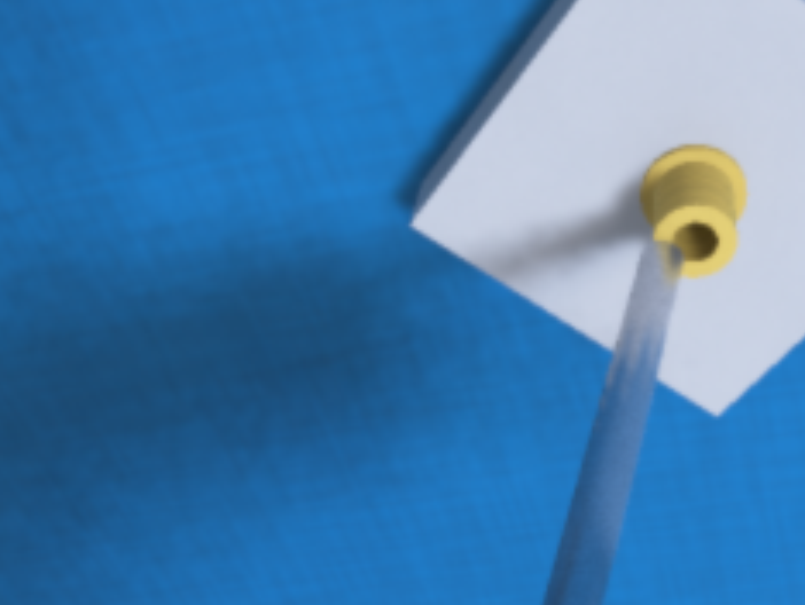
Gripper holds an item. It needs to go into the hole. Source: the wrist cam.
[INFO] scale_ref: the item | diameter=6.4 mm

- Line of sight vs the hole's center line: 32°
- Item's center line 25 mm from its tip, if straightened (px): [662, 364]
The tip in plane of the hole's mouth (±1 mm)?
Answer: Yes
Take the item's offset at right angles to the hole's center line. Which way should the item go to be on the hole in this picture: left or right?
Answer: right
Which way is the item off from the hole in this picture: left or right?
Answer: left
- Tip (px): [662, 259]
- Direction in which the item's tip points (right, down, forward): [0.22, -0.67, 0.71]
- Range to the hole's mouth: 18.1 cm
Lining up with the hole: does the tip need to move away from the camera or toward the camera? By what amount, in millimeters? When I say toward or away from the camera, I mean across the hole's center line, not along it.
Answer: Toward, 2 mm
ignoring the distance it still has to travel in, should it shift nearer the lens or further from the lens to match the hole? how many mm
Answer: nearer the lens, 2 mm
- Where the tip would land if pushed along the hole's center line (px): [662, 256]
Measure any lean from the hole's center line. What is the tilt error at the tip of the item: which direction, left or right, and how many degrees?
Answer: Right, 8°
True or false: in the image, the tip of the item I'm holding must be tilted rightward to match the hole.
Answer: False
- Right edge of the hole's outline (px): [718, 241]
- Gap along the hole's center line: 1 mm
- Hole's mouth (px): [695, 242]
